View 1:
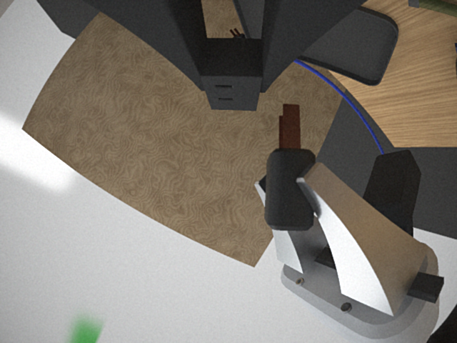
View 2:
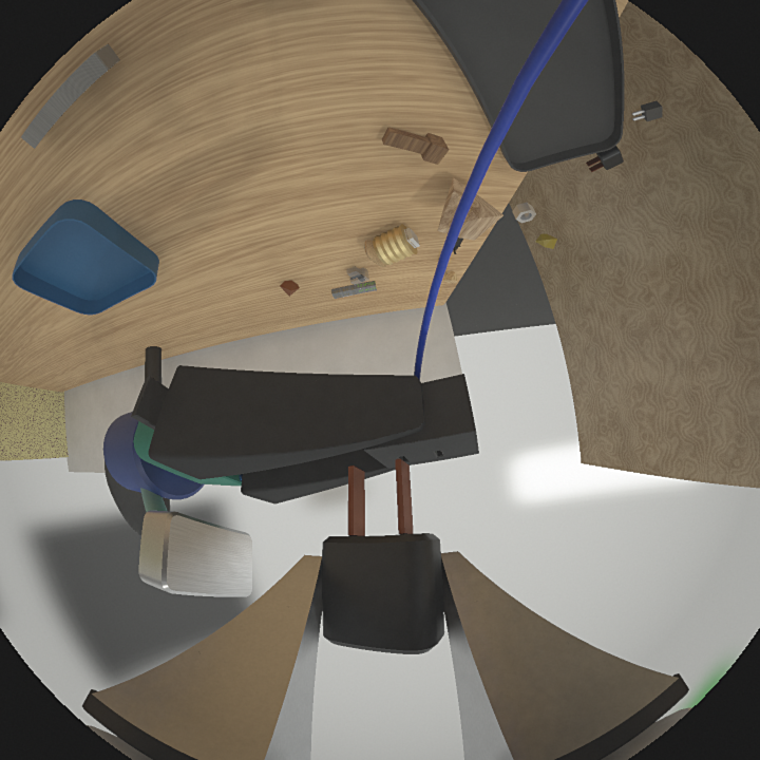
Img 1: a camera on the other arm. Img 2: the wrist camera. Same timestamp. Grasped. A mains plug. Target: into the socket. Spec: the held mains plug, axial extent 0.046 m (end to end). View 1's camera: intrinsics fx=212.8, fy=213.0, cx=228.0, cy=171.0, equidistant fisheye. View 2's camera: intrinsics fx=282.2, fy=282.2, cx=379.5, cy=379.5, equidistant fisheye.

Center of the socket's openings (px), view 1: [224, 93]
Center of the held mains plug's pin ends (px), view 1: [288, 110]
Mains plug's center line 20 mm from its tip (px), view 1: [288, 158]
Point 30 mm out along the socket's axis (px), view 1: [220, 160]
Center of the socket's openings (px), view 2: [420, 457]
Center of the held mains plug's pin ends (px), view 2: [378, 465]
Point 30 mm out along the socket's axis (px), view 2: [427, 544]
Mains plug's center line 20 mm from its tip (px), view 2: [380, 543]
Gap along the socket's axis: 9.0 mm
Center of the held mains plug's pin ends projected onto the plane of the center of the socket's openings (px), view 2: [378, 432]
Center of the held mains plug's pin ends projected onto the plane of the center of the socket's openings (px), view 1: [287, 91]

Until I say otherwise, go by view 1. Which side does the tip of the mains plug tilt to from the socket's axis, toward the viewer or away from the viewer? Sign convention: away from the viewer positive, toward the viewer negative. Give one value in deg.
0

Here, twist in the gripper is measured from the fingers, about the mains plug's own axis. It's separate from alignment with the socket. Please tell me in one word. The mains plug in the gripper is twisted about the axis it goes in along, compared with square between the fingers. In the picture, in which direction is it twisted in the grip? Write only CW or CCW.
CCW

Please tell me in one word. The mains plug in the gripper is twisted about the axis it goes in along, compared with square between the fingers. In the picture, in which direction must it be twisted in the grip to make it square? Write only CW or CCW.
CW

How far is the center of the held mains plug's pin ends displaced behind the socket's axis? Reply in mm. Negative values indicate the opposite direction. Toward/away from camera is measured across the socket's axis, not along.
-3.8

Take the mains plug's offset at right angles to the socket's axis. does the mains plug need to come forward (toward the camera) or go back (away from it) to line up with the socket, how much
back, 3.8 mm

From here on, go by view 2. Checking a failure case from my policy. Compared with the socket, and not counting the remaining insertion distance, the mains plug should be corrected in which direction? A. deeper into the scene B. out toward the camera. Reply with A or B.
A
